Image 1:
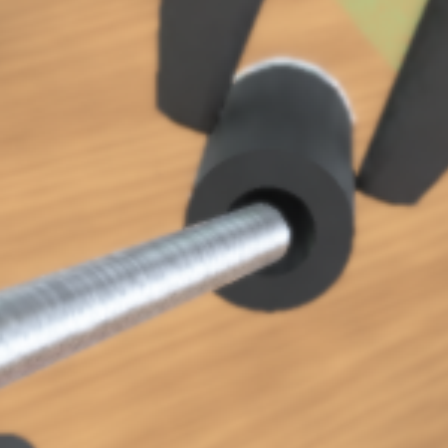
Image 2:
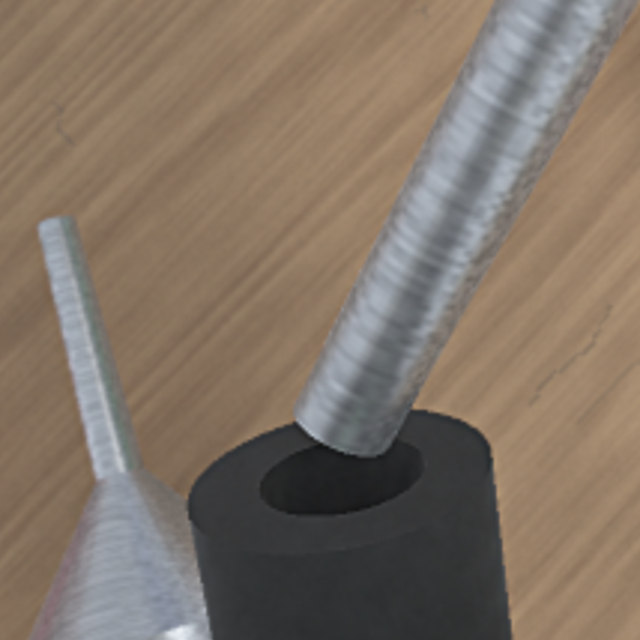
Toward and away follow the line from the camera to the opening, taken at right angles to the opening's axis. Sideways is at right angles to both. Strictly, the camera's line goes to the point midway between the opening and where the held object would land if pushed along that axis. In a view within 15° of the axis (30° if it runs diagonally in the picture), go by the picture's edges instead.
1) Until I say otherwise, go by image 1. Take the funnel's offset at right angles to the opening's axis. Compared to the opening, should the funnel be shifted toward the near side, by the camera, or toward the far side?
Toward the far side, 1 mm.
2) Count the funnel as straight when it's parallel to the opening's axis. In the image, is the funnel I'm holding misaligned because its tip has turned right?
Yes
